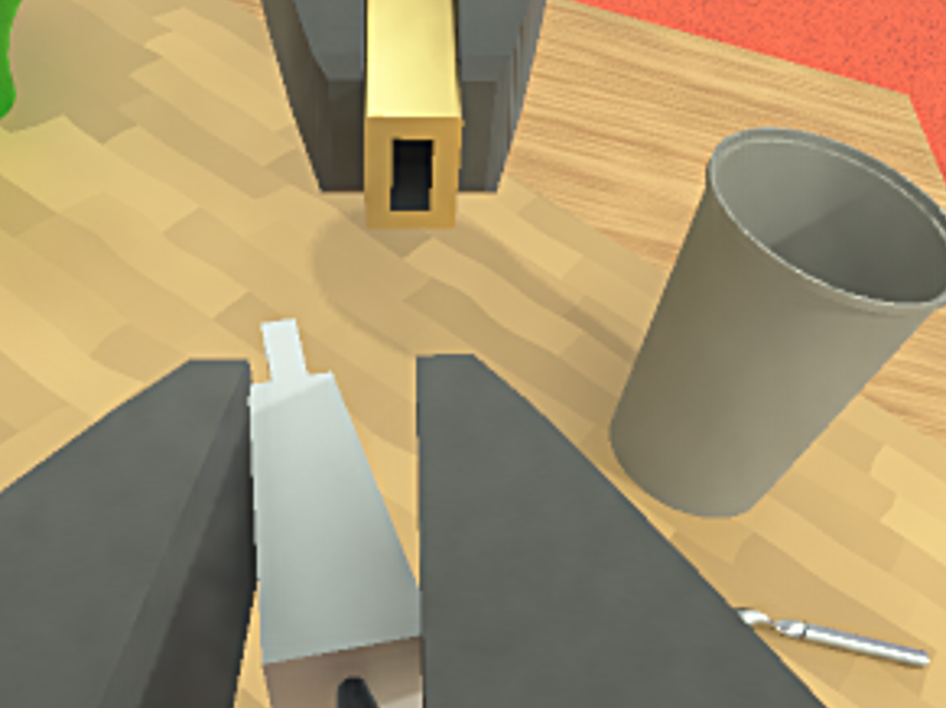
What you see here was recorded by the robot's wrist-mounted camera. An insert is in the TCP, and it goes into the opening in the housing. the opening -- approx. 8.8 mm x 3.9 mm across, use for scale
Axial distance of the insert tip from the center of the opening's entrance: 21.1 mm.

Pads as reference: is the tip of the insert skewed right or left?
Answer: left
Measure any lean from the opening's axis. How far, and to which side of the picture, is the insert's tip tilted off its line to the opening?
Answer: 11° to the left
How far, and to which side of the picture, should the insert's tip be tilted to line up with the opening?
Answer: 11° to the right
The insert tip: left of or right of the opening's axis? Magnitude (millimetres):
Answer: left, 12 mm
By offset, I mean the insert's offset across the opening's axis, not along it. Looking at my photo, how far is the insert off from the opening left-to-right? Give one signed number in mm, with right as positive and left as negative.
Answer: -12 mm
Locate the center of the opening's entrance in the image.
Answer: [411, 176]
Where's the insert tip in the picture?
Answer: [281, 349]
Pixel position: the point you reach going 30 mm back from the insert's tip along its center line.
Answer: [346, 660]
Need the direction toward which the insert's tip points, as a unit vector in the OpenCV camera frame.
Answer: [-0.21, -0.87, 0.45]
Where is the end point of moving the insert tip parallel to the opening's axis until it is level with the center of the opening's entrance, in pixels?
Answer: [288, 172]
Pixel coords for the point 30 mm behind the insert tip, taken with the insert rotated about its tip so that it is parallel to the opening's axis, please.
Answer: [267, 670]
